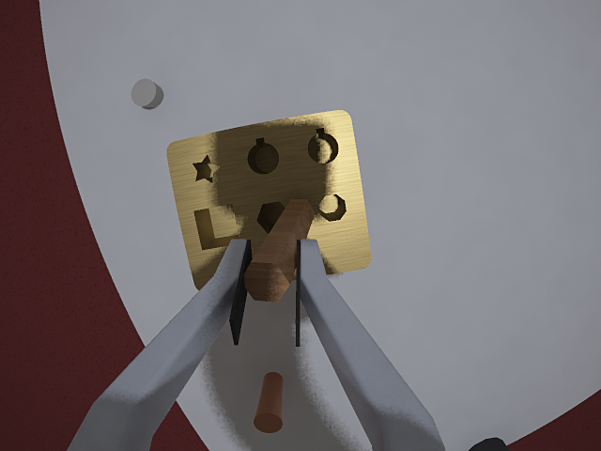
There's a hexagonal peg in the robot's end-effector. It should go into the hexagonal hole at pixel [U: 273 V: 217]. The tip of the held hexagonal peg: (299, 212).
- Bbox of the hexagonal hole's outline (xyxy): [257, 201, 290, 233]
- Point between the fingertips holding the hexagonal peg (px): (274, 251)
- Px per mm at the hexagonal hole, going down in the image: 2.1
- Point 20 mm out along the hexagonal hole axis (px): (269, 225)
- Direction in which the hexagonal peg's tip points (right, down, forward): [0.15, -0.34, 0.93]
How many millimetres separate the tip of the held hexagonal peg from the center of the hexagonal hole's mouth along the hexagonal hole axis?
Can't tell exactly when looking along the axis: about 0 to 11 mm. A look from the side would help.
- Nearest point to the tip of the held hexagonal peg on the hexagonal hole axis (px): (272, 220)
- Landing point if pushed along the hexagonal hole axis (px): (299, 210)
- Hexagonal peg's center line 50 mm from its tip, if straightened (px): (298, 235)
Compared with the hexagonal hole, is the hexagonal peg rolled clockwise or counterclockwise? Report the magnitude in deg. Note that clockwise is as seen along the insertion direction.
Clockwise, 9 degrees
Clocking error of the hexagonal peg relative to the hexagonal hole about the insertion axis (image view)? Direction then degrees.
CW 9 deg
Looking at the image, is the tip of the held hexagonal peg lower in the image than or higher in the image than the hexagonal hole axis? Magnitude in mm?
Higher, 3.6 mm
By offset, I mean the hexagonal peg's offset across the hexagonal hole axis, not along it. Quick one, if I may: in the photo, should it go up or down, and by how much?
Down, 3.6 mm
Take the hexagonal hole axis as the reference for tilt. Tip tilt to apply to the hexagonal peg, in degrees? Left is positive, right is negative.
+8°
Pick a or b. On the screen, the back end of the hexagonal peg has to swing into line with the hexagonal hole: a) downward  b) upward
b
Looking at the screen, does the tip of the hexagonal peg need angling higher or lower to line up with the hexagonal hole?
Lower
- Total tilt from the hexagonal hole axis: 13 degrees
